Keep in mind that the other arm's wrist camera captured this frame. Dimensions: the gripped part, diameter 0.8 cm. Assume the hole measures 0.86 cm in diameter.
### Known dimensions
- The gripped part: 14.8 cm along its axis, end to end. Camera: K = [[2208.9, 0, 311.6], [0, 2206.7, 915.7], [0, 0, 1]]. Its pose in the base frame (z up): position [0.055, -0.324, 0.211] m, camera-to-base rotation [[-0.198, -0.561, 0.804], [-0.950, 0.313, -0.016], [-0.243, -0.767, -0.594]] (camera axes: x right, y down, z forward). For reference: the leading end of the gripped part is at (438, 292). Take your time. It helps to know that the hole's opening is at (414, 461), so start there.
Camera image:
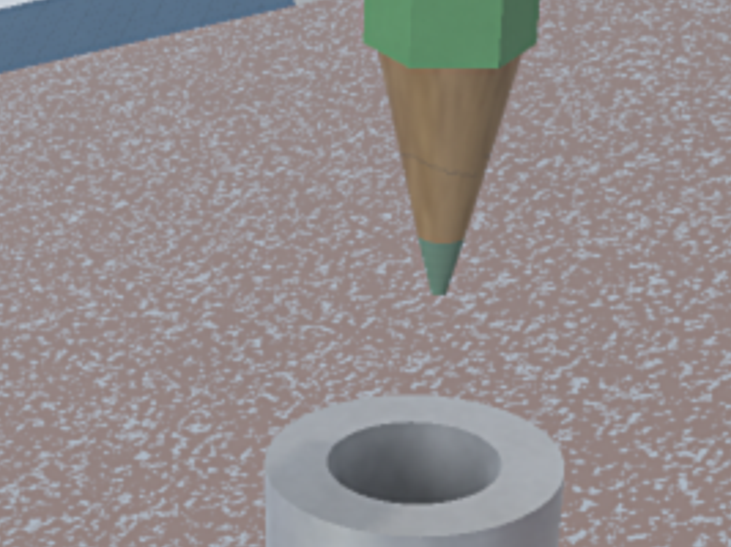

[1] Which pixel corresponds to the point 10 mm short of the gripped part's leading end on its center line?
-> (448, 88)

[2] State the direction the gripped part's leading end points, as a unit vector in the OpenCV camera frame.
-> [-0.01, 0.78, 0.63]

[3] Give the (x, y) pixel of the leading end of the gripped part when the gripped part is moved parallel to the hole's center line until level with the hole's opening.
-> (434, 403)

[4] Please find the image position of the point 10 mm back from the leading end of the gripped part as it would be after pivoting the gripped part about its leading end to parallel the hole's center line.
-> (446, 88)

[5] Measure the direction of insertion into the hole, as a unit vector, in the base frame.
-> [0.07, 0.23, -0.97]

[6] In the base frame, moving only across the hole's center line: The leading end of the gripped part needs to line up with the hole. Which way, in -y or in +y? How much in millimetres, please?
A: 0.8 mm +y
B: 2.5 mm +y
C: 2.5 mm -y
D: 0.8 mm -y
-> B

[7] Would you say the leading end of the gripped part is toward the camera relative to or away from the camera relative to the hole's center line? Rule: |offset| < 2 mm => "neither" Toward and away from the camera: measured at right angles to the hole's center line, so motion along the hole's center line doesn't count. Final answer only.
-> away

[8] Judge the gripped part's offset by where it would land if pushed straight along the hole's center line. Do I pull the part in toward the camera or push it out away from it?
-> Pull it in toward the camera, 6.4 mm.

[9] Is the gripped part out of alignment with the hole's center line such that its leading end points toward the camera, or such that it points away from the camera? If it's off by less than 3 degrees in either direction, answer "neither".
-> neither

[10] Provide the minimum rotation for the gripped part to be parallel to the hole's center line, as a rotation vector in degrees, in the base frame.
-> [0, 0, 0]

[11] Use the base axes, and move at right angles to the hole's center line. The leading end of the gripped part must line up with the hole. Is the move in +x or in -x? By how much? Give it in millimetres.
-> -x, 6.0 mm

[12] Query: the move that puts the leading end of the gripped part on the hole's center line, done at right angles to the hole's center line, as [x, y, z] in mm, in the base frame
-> [-6.0, 2.5, 0.2]

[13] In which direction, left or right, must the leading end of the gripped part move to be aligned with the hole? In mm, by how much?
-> left, 0.9 mm

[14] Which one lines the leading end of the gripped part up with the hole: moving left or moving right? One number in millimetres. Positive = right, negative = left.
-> -0.9

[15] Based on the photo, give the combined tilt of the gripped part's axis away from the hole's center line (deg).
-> 0 degrees
